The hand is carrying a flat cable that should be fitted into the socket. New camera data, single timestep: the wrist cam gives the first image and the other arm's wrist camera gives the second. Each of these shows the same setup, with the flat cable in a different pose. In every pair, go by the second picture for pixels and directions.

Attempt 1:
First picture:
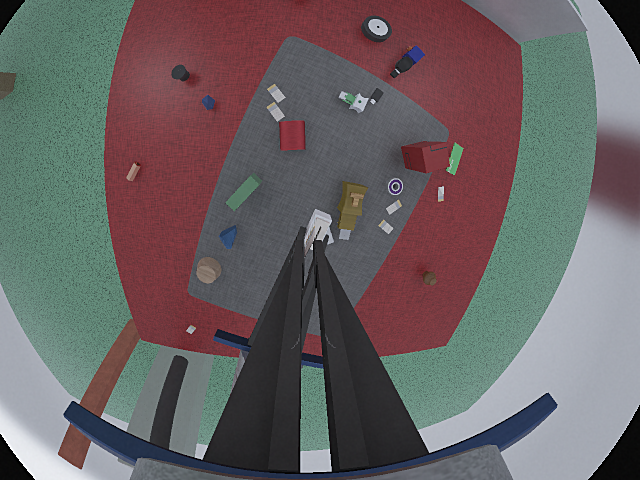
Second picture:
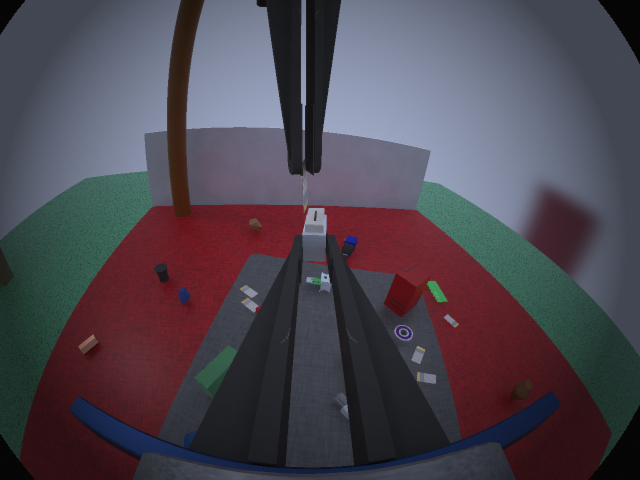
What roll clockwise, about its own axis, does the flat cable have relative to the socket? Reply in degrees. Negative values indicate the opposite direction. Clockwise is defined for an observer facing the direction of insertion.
3

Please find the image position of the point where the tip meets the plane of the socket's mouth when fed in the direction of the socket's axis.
(306, 215)

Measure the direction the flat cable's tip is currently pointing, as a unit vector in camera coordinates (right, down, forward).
[0.04, 0.86, 0.51]

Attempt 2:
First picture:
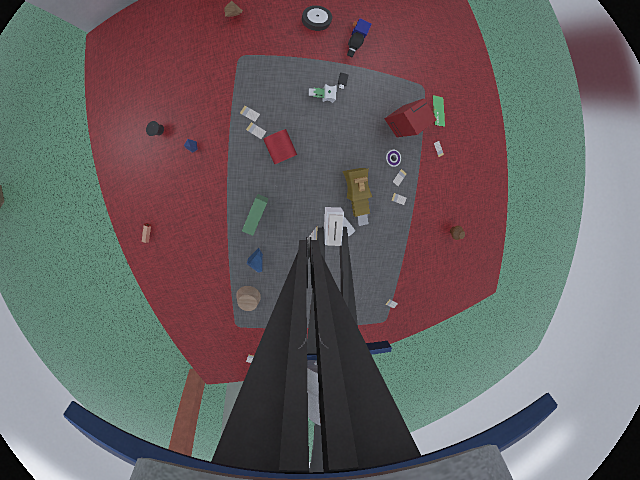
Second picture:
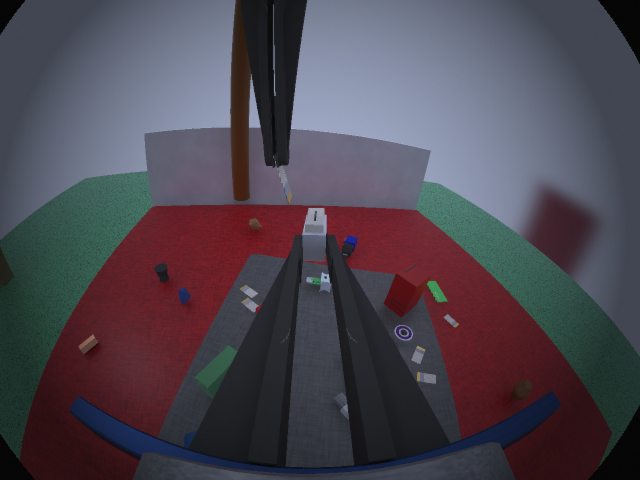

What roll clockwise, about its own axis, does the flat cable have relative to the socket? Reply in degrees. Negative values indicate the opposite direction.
-2

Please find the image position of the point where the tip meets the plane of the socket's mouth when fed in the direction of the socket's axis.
(291, 215)

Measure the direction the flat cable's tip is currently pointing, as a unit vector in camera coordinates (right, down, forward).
[0.26, 0.85, 0.46]

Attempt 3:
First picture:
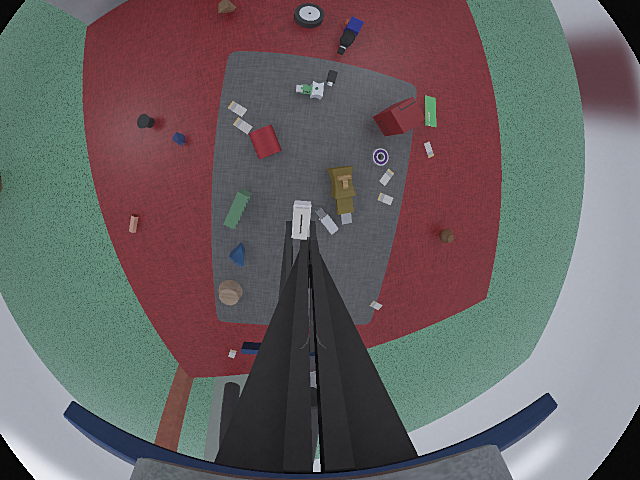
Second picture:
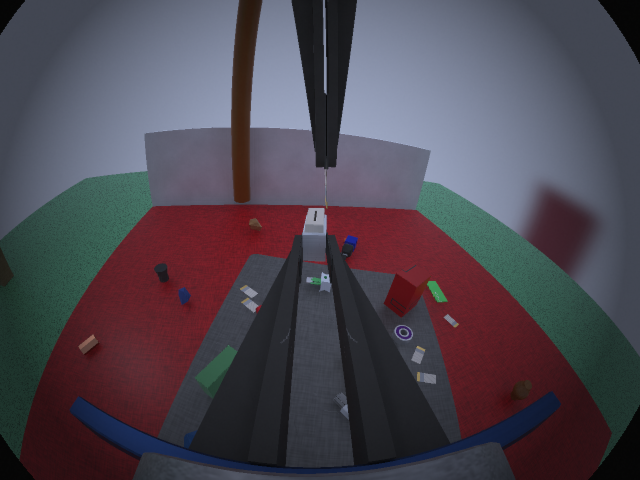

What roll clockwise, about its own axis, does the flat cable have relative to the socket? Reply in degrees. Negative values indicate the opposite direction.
-4

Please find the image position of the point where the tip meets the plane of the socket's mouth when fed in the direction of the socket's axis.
(325, 219)

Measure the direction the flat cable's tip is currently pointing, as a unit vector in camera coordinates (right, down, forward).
[0.03, 0.88, 0.48]

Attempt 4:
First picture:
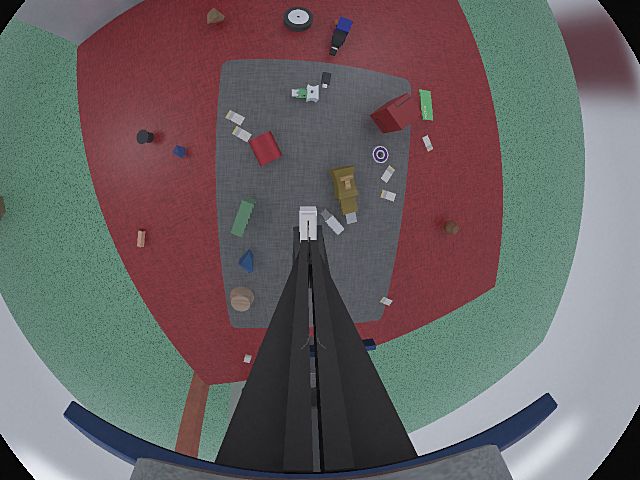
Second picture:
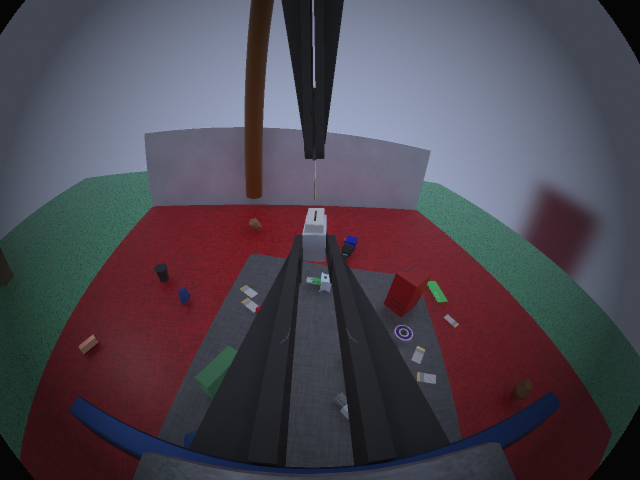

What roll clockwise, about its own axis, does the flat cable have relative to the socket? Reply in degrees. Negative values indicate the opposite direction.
0

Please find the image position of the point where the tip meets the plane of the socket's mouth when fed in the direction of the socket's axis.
(315, 215)

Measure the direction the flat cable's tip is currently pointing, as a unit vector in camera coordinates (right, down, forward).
[0.01, 0.87, 0.49]

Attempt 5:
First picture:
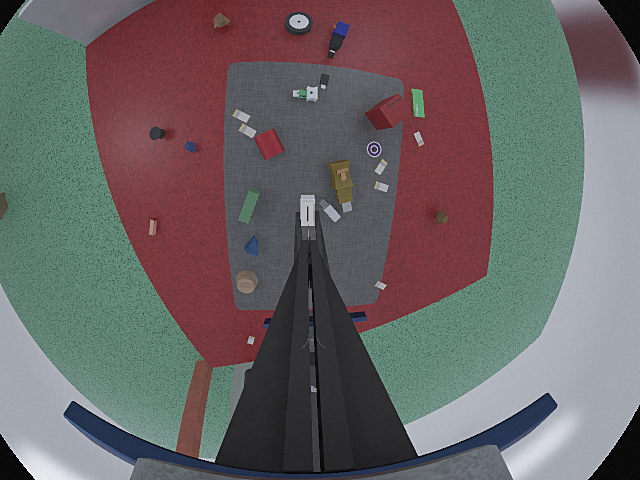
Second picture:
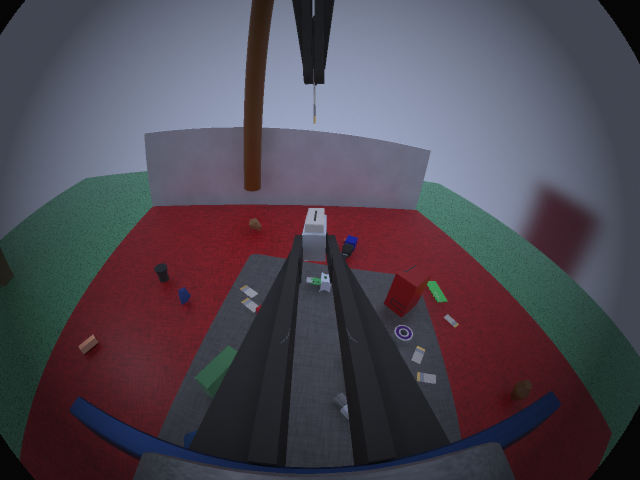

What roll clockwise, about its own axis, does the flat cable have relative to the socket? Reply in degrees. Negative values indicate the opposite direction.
0

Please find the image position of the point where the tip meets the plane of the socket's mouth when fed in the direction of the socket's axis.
(315, 215)

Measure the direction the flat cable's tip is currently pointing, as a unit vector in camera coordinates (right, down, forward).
[0.01, 0.87, 0.49]
